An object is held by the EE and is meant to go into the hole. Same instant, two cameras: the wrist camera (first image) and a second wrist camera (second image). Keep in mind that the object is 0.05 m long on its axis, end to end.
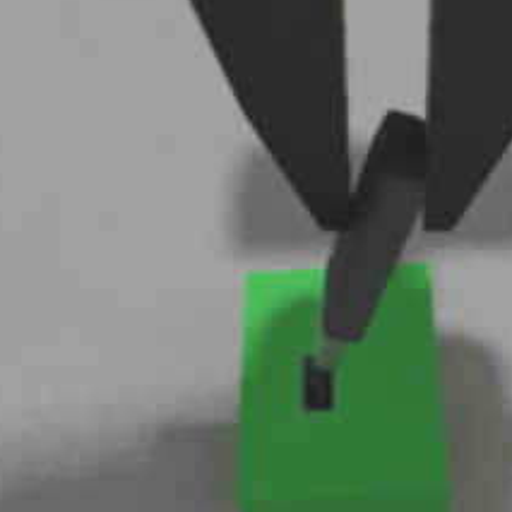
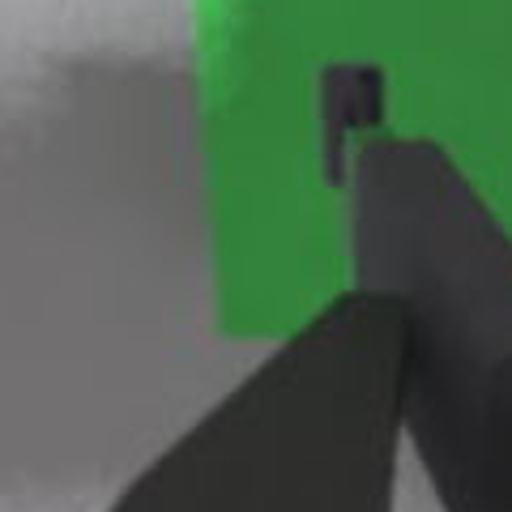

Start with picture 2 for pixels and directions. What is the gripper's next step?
Swing the object's back end 18° left and 10° away from the camera, pivoting on its tip. Roll it 3° counterclockwise, as seen from its back end. Shift the object 2.8 mm left and 0.7 mm away from the camera. Then guide it straight in.

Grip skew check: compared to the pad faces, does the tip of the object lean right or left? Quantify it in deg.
Left, 17°

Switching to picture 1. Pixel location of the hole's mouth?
[317, 382]

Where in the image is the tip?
[326, 345]

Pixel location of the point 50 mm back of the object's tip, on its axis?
[407, 145]

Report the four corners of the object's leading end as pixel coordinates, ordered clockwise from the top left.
[315, 320], [337, 324], [336, 371], [313, 367]

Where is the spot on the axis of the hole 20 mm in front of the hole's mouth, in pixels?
[307, 324]

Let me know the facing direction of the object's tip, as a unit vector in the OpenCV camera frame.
[-0.30, 0.58, 0.76]

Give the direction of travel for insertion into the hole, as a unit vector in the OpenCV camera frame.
[0.03, 0.53, 0.85]

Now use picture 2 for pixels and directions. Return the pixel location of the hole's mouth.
[353, 127]

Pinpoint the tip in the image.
[366, 185]

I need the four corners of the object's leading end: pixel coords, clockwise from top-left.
[344, 127], [391, 124], [388, 242], [342, 245]

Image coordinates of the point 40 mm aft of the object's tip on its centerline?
[488, 389]

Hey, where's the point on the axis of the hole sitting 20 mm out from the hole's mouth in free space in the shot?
[325, 217]

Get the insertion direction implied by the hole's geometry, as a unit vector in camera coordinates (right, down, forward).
[0.17, -0.48, 0.86]

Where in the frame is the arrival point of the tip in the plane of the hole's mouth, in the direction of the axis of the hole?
[381, 128]

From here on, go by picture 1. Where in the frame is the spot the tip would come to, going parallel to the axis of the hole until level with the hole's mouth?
[331, 382]
